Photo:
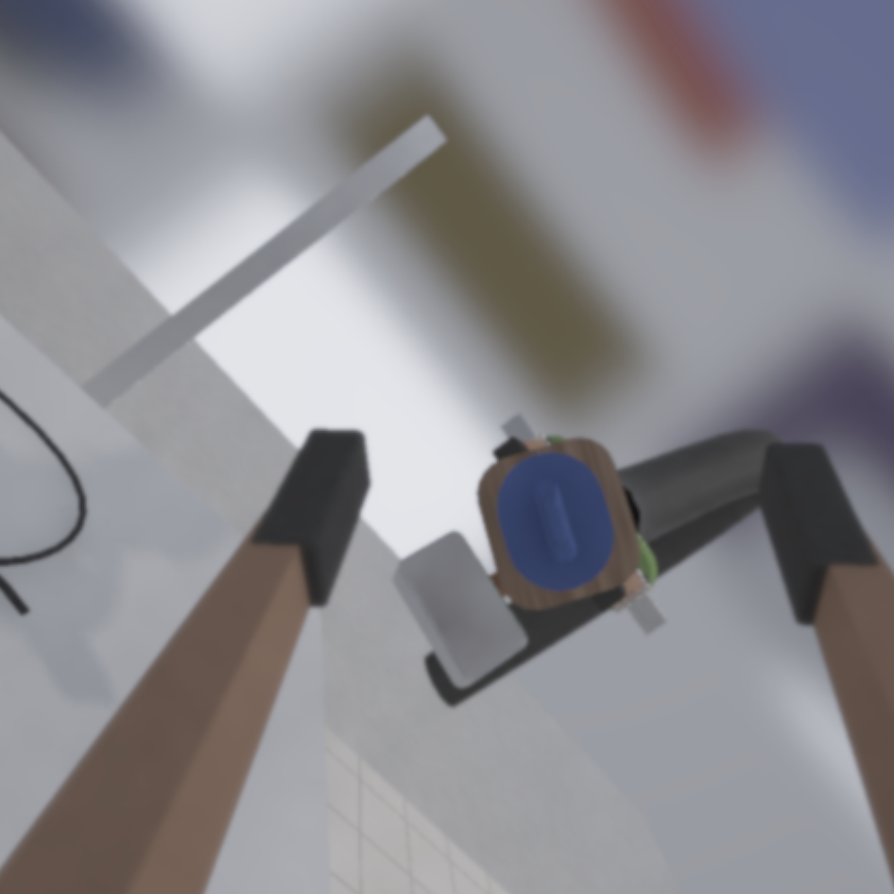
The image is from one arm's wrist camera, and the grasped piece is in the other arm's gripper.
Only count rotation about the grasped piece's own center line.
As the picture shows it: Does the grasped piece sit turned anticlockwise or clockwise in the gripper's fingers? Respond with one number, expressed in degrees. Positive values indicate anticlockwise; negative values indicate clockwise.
-18
